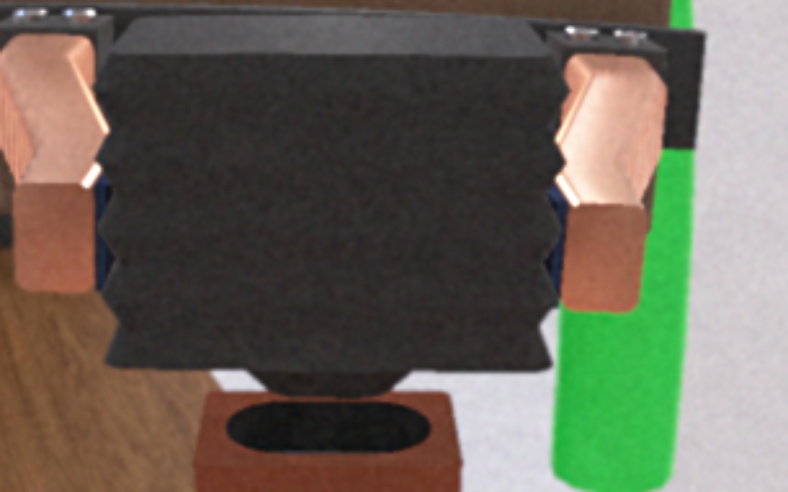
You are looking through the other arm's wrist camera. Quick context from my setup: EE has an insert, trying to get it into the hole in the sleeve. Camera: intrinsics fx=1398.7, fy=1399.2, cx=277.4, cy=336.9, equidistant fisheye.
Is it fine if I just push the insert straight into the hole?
Yes. It's lined up and straight, so guide it straight in.
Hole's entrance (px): x=328, y=426
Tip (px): x=328, y=382
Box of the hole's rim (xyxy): [225, 400, 431, 454]
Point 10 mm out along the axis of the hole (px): x=328, y=334
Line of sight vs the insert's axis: 66°
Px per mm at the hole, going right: 9.9
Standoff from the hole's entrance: 5 mm
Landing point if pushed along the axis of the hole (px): x=328, y=426
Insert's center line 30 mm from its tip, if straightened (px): x=328, y=84
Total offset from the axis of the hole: 0 mm
